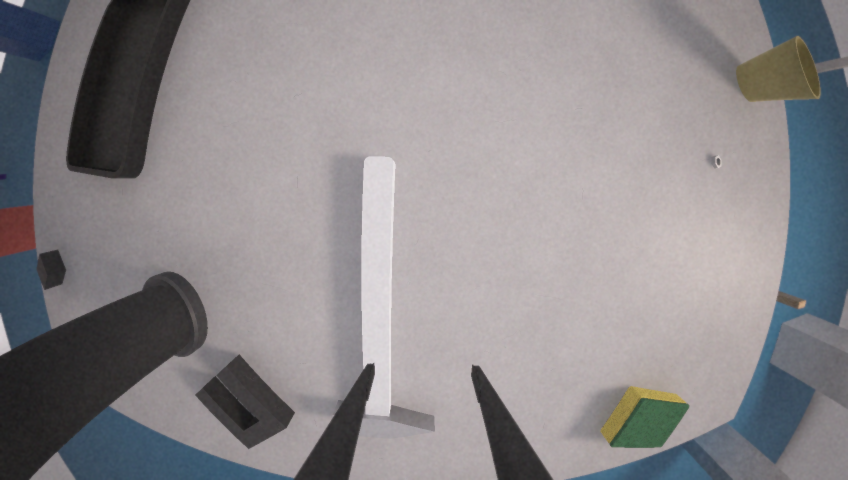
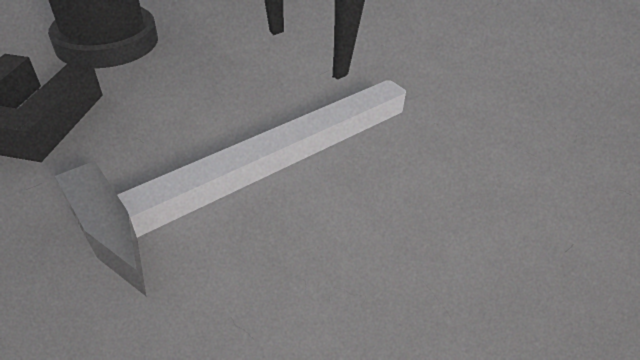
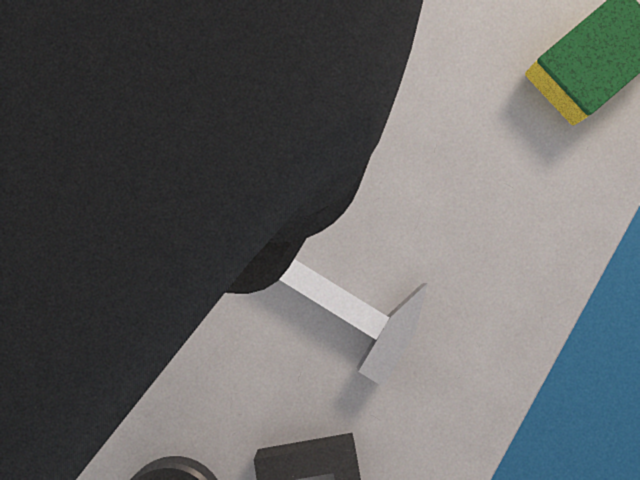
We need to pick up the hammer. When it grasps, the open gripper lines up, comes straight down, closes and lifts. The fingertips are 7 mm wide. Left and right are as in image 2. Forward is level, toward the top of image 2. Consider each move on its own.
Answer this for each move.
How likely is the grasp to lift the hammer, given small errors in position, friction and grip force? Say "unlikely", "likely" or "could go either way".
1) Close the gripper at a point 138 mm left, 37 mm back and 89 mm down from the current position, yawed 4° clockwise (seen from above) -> unlikely
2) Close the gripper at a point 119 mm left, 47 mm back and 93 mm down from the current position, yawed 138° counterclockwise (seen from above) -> unlikely
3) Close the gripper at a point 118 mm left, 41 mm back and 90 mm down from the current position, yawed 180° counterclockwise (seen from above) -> unlikely
